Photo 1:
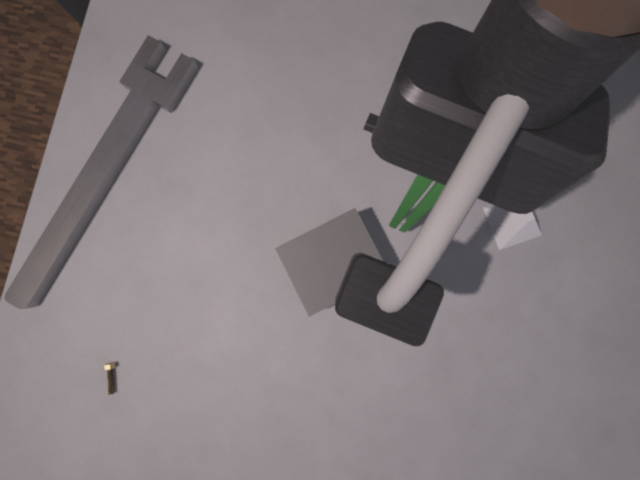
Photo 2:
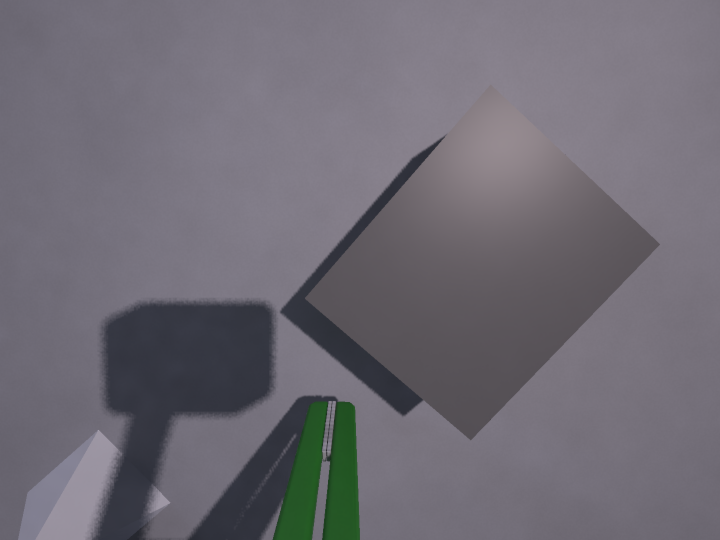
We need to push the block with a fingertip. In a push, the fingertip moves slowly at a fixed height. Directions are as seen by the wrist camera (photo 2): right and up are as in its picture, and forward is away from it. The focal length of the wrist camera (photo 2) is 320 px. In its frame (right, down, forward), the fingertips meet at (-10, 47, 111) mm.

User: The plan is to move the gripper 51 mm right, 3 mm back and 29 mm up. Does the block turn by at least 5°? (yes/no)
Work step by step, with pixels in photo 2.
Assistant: The push goes from (332, 405) to (483, 322).
In photo 2, it goes mostly right.
The center of mass is at (460, 266).
The push's line passes below the center of mass.
Pushing right, below the center of mass, turns it counterclockwise.
Answer: yes

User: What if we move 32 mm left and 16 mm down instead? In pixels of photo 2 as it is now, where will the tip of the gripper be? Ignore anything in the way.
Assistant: (240, 451)

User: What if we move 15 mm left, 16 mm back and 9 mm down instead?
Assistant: (277, 458)

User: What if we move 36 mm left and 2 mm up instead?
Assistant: (228, 398)
